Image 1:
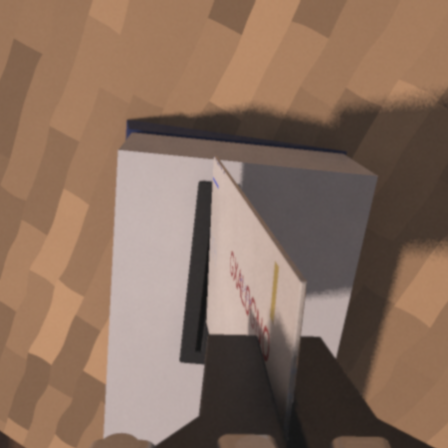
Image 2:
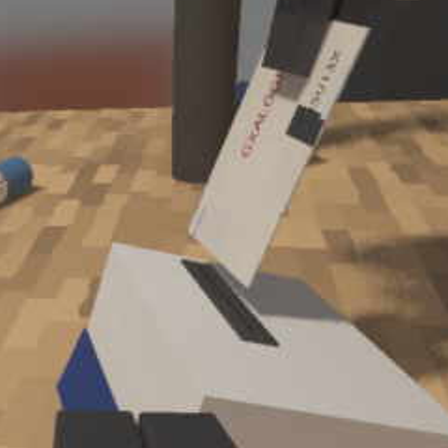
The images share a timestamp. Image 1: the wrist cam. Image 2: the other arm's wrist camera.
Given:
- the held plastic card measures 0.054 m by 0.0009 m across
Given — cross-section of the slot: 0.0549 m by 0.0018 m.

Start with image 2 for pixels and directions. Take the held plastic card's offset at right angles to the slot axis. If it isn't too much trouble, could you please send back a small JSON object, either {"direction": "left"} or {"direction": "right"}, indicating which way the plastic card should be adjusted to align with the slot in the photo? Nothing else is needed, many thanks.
{"direction": "right"}

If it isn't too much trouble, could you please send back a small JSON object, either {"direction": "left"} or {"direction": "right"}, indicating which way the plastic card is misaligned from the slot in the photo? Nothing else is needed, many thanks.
{"direction": "left"}

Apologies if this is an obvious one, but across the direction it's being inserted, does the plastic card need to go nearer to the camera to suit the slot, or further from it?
nearer

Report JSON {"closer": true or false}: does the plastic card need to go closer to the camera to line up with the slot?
{"closer": true}

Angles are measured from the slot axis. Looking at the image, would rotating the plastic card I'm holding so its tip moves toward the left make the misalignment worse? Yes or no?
Yes

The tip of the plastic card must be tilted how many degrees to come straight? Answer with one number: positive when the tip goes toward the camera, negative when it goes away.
-2°
